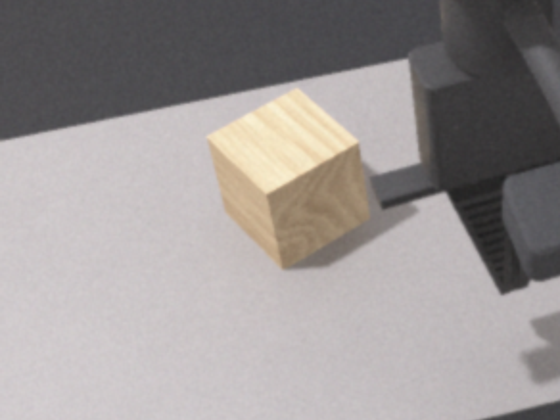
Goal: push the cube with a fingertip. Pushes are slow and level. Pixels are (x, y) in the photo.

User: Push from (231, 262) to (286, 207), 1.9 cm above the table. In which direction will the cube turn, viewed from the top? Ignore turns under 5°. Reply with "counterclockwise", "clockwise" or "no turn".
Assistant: counterclockwise
